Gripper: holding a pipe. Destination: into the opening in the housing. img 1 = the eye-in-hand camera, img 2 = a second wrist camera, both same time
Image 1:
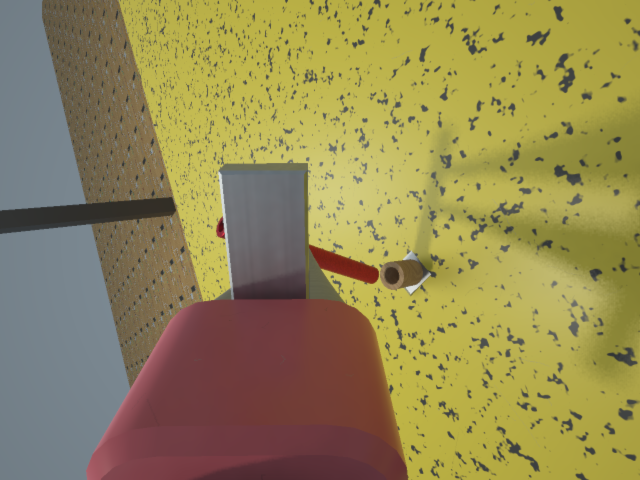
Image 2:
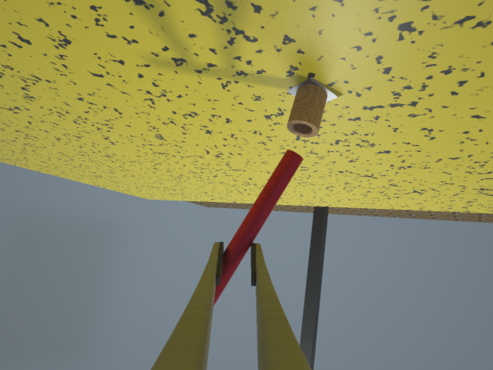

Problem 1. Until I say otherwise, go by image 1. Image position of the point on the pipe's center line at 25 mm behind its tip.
(335, 263)

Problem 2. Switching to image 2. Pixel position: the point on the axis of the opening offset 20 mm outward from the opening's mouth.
(290, 171)

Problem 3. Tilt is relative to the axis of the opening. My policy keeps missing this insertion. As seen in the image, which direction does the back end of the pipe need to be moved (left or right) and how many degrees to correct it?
Right, 16 degrees

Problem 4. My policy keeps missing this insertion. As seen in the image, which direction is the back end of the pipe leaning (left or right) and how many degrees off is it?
Left, 16 degrees

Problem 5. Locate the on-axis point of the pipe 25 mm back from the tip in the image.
(264, 204)

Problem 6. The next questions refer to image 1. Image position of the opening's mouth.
(391, 275)

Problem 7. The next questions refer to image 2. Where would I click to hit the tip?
(295, 154)

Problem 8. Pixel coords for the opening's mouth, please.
(302, 129)

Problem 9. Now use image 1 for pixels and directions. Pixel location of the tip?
(372, 275)

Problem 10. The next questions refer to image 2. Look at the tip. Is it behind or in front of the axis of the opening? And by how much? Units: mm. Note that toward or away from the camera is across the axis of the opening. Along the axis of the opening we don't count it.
4 mm behind

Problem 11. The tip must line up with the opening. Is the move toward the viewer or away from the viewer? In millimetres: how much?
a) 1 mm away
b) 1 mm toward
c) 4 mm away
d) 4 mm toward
d

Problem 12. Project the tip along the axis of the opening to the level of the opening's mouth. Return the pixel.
(300, 133)

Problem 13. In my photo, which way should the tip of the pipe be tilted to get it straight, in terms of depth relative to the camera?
Away from the camera

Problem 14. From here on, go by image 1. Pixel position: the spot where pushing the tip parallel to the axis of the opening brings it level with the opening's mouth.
(385, 273)
